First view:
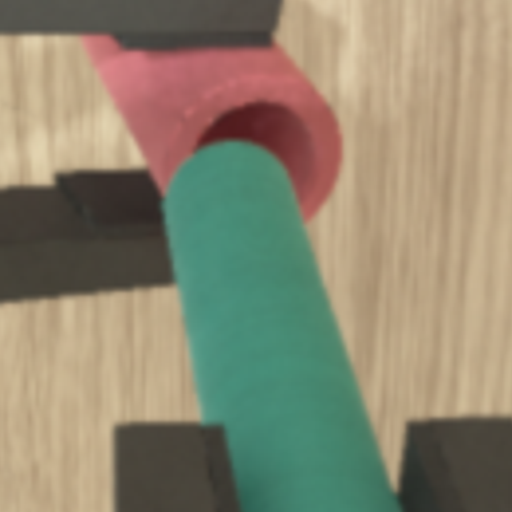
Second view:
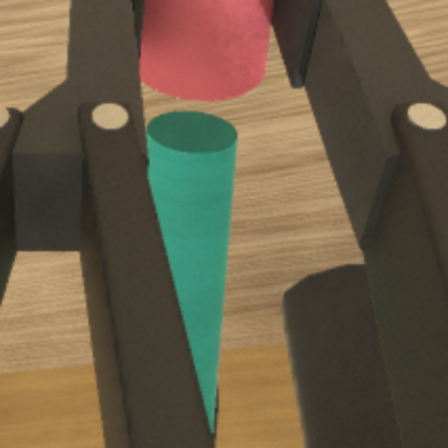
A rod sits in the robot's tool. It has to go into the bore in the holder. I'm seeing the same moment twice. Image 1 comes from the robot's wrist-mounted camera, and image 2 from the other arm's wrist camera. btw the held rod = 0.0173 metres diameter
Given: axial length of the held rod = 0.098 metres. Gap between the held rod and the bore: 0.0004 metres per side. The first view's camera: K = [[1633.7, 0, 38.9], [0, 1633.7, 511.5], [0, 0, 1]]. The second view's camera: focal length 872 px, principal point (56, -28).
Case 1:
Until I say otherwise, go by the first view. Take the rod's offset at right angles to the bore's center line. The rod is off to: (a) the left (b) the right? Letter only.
a

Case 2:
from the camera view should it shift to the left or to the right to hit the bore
to the right

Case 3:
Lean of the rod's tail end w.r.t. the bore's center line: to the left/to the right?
left

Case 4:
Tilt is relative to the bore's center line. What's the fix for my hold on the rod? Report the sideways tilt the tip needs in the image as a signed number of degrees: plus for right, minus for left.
-9°

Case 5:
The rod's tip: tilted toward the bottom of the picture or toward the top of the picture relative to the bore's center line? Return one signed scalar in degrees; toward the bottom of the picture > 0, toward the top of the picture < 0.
0
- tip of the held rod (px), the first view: (228, 203)
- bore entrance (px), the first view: (254, 165)
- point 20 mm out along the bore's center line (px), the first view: (295, 226)
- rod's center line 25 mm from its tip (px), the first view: (250, 290)
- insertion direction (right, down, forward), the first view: [-0.16, -0.57, 0.81]
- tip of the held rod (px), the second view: (192, 131)
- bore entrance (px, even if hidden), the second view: (196, 63)
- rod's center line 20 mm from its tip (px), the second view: (186, 222)
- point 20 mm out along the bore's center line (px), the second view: (189, 148)
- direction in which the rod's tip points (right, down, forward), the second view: [0.01, -0.95, -0.30]
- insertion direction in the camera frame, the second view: [-0.01, -0.90, -0.44]
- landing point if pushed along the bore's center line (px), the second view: (195, 82)
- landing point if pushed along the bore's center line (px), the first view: (208, 170)
